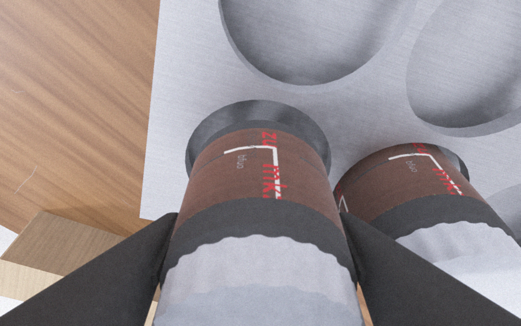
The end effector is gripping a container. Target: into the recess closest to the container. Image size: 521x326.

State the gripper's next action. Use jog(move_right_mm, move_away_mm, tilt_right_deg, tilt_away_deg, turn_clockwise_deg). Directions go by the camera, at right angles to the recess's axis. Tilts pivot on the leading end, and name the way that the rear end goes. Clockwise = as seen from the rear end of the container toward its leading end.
jog(-0.3, -2.2, 0, 0, 0)
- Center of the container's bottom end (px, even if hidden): (258, 175)
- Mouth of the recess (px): (258, 167)
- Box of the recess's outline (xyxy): [185, 100, 331, 219]
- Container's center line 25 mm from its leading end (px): (258, 219)
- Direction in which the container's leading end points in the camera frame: [0.00, -0.57, 0.82]
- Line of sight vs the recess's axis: 35.7°
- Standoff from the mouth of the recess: 2.6 mm
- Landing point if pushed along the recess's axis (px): (258, 171)
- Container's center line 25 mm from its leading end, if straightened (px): (258, 220)
